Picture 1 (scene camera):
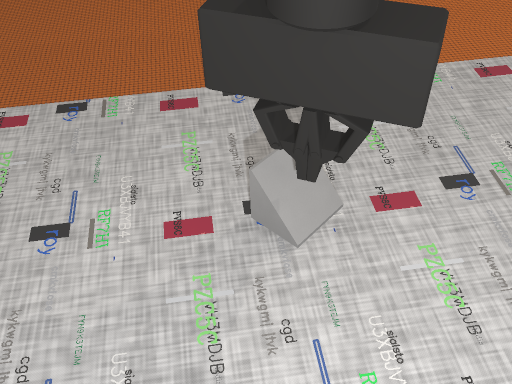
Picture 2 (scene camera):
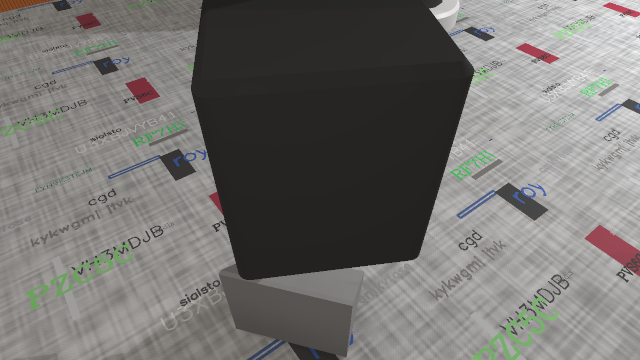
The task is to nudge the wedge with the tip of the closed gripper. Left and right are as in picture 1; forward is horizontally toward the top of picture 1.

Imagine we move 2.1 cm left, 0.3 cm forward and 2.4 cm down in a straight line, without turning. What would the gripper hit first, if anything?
The wedge
